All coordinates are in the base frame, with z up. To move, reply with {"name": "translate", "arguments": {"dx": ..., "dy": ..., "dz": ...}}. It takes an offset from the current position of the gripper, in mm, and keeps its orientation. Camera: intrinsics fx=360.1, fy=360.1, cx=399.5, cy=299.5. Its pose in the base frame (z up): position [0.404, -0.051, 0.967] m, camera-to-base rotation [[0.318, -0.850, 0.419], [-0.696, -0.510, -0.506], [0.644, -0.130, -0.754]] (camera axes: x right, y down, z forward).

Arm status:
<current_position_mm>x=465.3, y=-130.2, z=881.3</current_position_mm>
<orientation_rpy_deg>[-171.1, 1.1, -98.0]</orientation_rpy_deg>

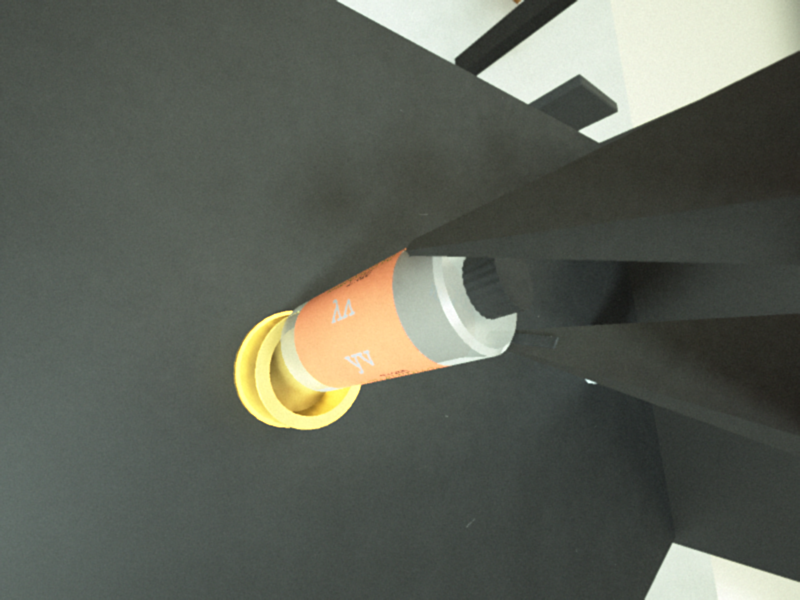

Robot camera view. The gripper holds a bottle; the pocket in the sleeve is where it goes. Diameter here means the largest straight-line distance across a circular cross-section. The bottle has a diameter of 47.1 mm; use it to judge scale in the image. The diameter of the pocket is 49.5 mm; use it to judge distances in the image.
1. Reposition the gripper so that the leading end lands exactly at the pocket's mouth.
{"name": "translate", "arguments": {"dx": -10.2, "dy": -5.4, "dz": -6.5}}
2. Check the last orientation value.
[-171.1, 1.1, -98.0]
